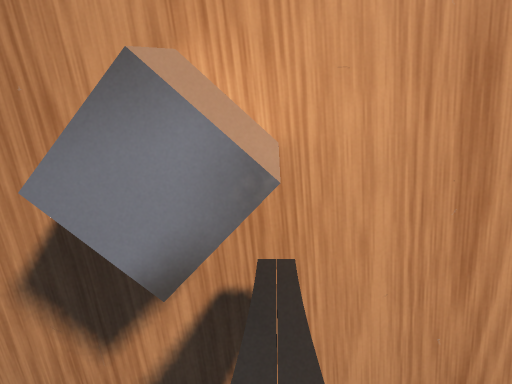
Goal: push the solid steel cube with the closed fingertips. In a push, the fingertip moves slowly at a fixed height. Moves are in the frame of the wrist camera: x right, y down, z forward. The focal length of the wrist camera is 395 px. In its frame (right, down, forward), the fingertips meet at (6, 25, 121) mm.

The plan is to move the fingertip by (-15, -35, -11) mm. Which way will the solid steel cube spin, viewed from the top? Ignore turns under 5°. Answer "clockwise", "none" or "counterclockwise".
counterclockwise
